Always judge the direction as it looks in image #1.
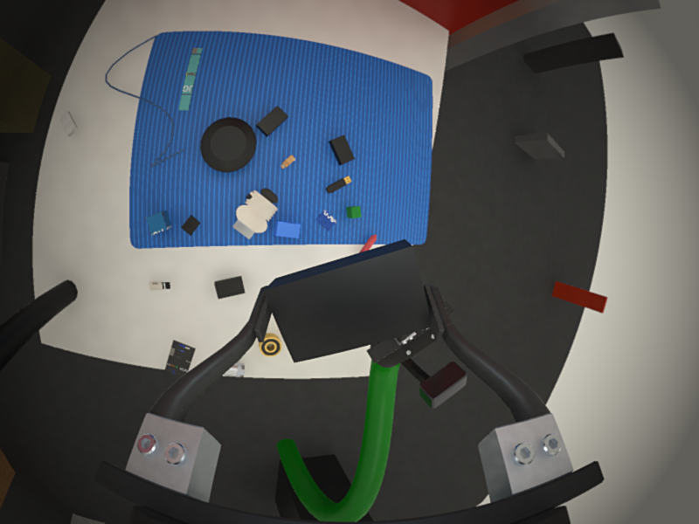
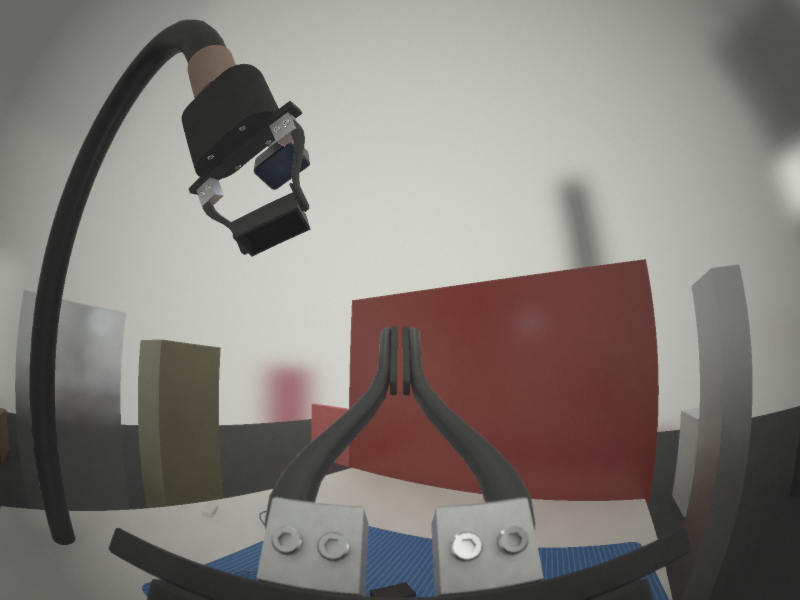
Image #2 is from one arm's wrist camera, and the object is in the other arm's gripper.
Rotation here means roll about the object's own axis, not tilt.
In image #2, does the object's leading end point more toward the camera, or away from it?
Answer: Toward

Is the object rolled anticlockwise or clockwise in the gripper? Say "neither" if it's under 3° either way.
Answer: Anticlockwise

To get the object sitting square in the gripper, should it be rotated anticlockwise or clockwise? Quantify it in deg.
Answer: 17° clockwise
